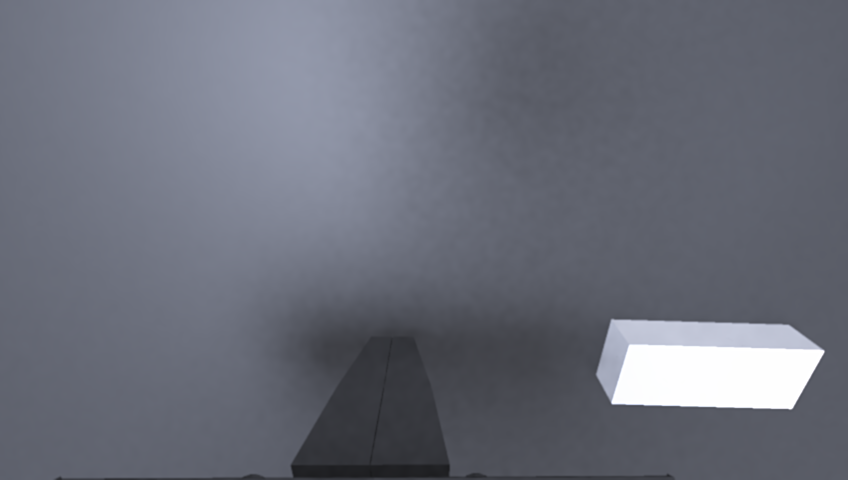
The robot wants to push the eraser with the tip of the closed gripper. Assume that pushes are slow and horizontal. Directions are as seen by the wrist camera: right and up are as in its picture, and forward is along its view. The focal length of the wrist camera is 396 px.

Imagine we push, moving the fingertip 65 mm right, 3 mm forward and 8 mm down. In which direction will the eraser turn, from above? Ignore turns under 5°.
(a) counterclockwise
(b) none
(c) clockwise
b
